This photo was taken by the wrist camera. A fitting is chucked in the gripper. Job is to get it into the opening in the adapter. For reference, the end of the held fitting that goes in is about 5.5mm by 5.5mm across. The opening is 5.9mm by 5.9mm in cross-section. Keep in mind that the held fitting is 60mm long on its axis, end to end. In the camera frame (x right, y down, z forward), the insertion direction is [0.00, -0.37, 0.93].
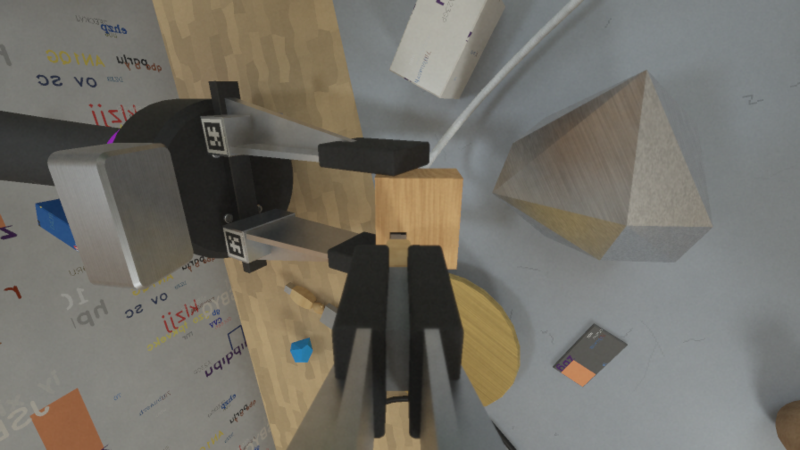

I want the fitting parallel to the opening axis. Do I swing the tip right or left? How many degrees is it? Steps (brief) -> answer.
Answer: Tip at (398, 241)
50 mm back along its center line: (397, 329)
If it were straight, that would be at (397, 329)
The difference has a component of 0.0 px left
At about 4.46 px/mm, that's 0.0 / 4.46 = 0.0 mm
Its back end leans asin(0.0 / 50) = 0° that way
So: 0°
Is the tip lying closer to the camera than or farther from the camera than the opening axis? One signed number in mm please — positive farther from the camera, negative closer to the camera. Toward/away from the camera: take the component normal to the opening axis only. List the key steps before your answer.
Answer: Tip at (398, 241), opening at (398, 239)
Gap along the axis ≈ 1.1 mm
Pushed straight in, it lands at (398, 240)
Its miss has a component of 0.3 px farther from the camera
Scale that way ≈ 2.59 px/mm
Offset = 0.3 / 2.59 = 0.1 mm
So: 0.1
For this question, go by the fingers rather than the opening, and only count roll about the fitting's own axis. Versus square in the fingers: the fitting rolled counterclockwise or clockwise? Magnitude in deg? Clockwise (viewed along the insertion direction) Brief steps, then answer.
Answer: Across its tip, its midline runs from (390, 241) to (406, 241)
Square in the fingers, that would run from (390, 241) to (406, 241)
So it's rolled about 0°
So: 0°
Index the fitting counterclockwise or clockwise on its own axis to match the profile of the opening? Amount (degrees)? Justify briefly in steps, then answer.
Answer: Across its tip, its midline runs from (390, 241) to (406, 241)
Matched to the opening, that would run from (390, 241) to (406, 241)
So it's rolled about 0°
So: 0°
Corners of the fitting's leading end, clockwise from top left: (390, 234), (406, 234), (406, 248), (390, 248)
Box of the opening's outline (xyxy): [389, 232, 406, 247]
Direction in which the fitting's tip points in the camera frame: [0.00, -0.37, 0.93]
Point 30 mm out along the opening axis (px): (397, 282)
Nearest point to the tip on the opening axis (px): (398, 241)
